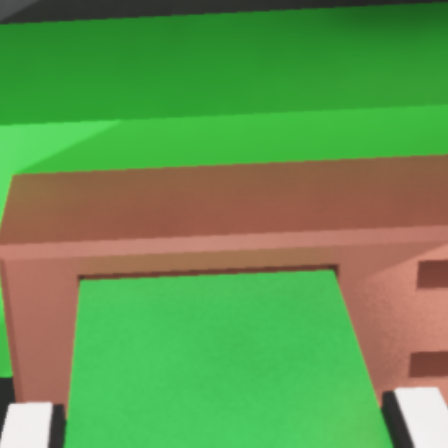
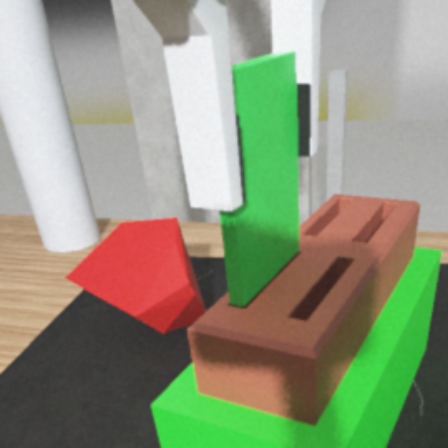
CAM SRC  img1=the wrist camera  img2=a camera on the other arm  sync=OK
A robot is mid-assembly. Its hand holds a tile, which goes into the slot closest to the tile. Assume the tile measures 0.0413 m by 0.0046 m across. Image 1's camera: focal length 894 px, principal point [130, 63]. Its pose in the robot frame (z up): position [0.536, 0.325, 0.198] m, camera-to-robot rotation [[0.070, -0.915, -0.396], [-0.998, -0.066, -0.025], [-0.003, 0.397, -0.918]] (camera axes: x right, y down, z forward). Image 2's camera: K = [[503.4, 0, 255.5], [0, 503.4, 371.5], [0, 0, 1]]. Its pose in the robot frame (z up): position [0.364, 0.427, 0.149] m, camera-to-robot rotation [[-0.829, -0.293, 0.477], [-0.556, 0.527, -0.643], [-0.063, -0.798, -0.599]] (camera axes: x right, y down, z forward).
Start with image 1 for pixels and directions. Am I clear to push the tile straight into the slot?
Yes. It's lined up and straight, so push it straight in.
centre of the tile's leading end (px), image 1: [206, 286]
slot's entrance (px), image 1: [208, 285]
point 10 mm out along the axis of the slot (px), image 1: [213, 325]
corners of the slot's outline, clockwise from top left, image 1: [78, 276], [338, 265], [336, 293], [81, 304]
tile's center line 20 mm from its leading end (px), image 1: [216, 372]
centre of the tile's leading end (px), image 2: [267, 275]
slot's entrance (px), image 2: [268, 275]
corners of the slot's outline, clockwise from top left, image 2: [227, 304], [286, 248], [301, 250], [244, 308]
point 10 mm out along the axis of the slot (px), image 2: [266, 245]
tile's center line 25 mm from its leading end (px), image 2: [262, 195]
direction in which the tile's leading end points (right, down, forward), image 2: [0.07, 0.80, 0.60]
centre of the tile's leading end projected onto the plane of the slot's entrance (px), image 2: [267, 275]
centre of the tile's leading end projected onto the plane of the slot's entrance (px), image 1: [206, 285]
